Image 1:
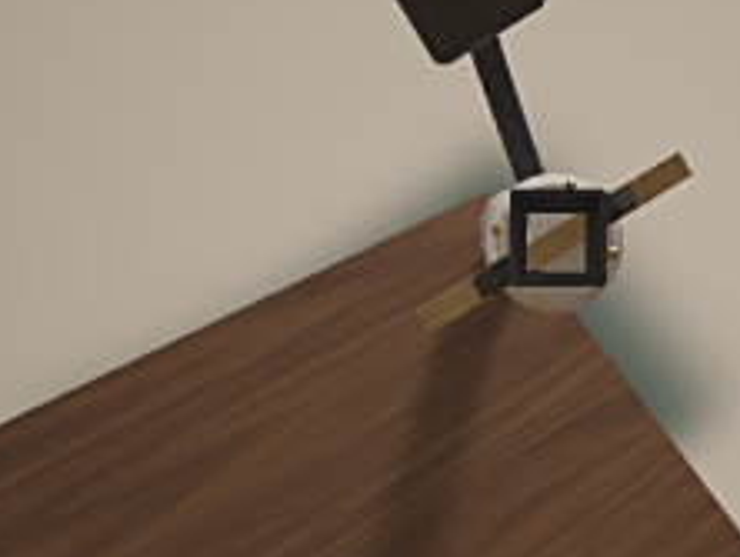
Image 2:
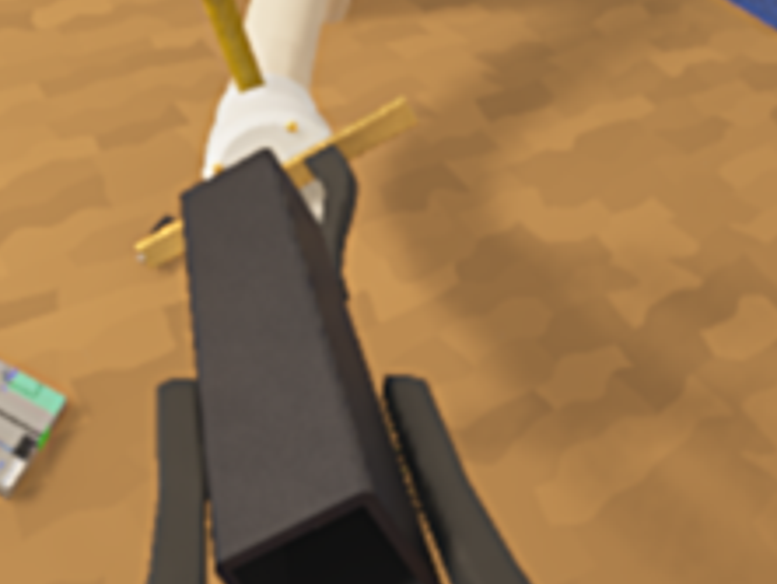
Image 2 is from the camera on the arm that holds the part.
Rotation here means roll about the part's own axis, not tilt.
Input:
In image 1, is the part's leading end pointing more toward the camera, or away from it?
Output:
toward
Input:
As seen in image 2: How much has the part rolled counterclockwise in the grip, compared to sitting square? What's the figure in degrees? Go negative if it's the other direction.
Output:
32
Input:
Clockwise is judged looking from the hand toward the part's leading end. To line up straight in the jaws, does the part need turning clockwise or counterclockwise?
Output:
clockwise
